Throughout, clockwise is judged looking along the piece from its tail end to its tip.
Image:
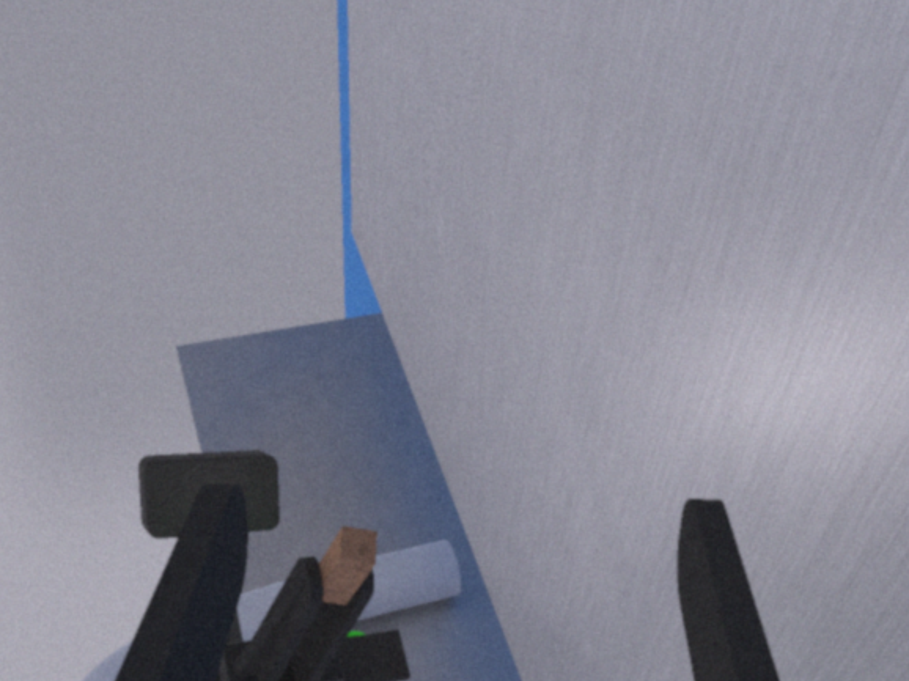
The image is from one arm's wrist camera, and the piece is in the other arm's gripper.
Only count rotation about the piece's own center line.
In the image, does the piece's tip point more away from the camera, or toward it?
Toward
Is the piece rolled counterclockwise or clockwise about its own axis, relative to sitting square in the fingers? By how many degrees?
16.3° counterclockwise
